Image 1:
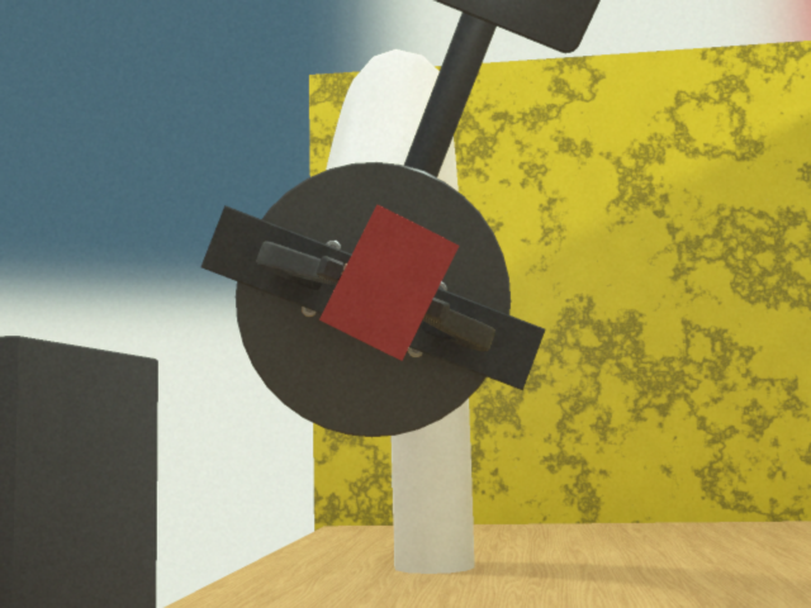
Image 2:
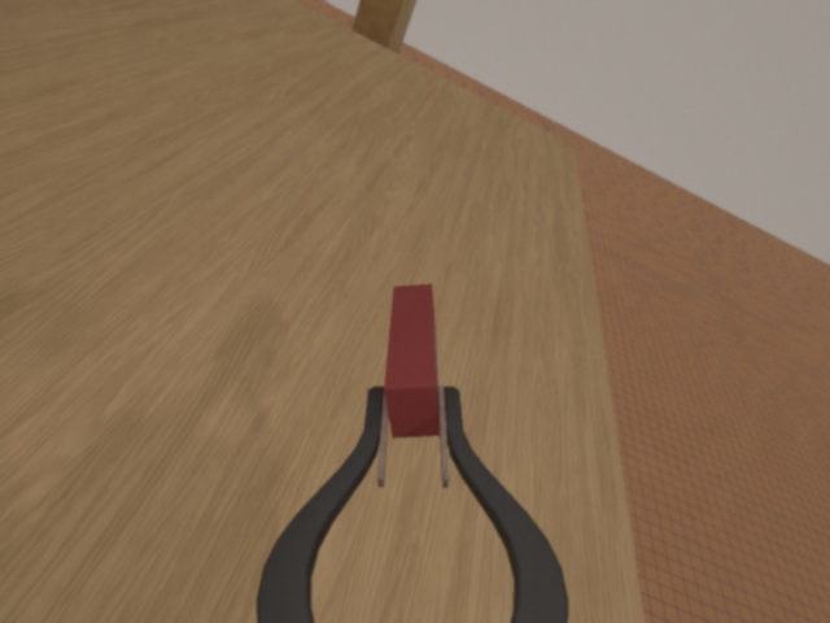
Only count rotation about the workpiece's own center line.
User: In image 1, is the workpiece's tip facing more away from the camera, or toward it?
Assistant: Toward
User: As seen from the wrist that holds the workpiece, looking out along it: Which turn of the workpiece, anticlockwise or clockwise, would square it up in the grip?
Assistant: Clockwise
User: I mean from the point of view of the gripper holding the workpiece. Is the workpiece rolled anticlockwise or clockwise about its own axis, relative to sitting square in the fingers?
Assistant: Anticlockwise
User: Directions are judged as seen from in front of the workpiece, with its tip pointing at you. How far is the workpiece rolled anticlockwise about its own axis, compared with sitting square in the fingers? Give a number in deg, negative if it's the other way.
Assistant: -5
